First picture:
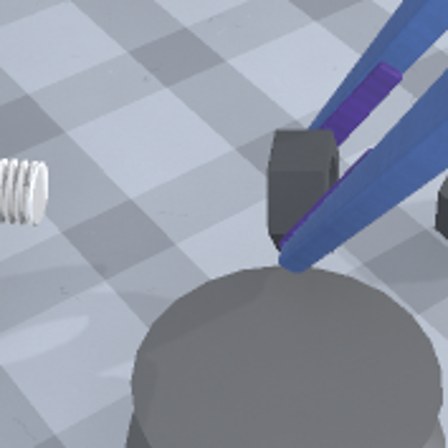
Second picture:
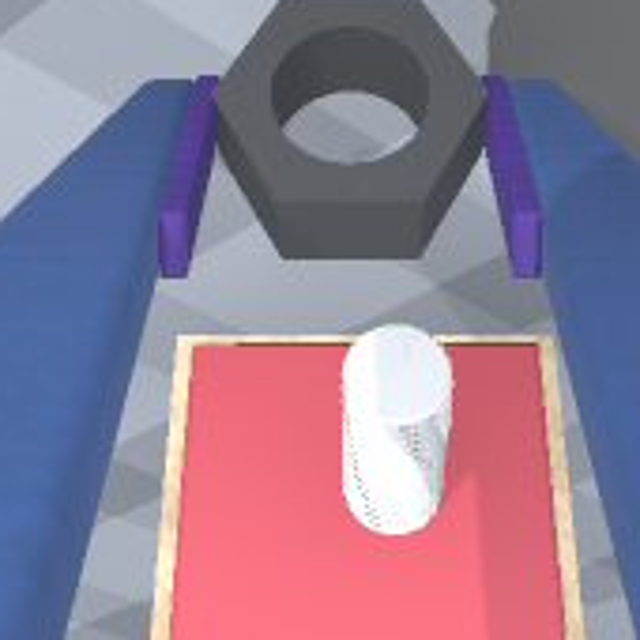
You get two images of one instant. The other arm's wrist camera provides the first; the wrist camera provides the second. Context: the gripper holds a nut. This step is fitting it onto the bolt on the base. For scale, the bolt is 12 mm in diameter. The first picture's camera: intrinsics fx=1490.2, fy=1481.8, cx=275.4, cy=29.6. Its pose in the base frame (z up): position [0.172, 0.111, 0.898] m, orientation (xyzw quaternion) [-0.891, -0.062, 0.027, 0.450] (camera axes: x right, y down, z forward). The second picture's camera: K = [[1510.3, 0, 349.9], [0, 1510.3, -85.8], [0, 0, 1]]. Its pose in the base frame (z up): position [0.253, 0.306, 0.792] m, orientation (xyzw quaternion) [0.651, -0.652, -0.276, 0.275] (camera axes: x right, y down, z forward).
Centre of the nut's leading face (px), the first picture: (275, 190)
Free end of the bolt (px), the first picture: (40, 194)
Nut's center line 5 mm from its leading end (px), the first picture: (303, 191)
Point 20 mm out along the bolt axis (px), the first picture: (150, 205)
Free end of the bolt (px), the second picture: (397, 371)
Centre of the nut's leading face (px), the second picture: (350, 156)
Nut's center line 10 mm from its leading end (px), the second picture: (350, 94)
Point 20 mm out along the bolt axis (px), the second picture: (401, 271)
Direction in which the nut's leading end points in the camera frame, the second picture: [0.00, 0.62, 0.78]
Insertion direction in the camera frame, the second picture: [0.00, 0.70, 0.72]
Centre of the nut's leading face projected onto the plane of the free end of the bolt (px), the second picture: (351, 389)
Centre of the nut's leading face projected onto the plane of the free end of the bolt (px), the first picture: (46, 168)
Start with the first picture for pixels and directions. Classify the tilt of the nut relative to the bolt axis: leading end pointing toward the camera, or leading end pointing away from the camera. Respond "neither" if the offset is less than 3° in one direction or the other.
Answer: Away
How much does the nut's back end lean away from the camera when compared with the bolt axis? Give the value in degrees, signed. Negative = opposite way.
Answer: -4
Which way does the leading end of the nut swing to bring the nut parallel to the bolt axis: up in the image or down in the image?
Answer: Up
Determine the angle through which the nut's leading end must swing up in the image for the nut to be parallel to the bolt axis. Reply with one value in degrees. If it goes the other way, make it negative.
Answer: +4
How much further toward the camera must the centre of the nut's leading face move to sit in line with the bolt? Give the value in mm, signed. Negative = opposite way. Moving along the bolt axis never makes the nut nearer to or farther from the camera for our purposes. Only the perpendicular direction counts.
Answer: +2.2
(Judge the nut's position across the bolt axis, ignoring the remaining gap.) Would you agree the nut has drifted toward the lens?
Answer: No
